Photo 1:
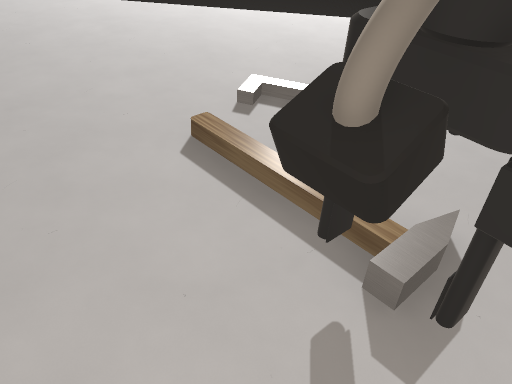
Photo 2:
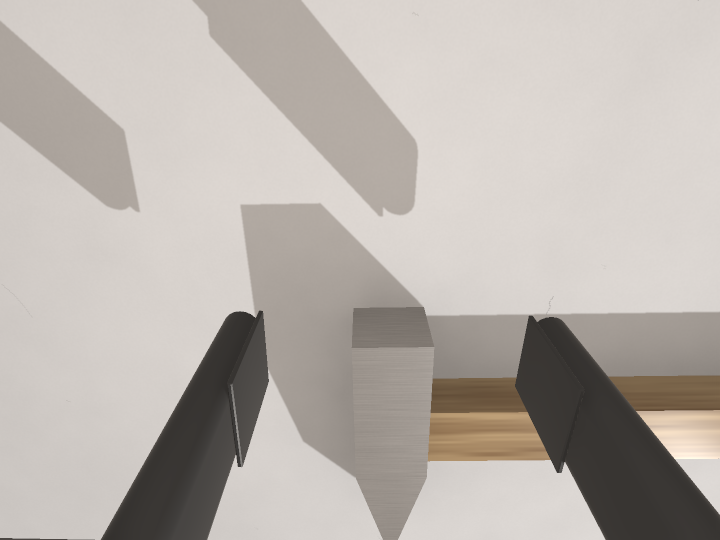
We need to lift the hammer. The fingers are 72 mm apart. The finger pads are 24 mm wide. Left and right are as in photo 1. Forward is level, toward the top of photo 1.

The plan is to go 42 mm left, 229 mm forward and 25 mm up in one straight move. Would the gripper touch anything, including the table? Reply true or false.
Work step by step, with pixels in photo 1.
Path of the gripper's tip: (386, 268) to (293, 73)
Height above the table: 28 mm to 54 mm
Nothing is in the way.
Answer: false
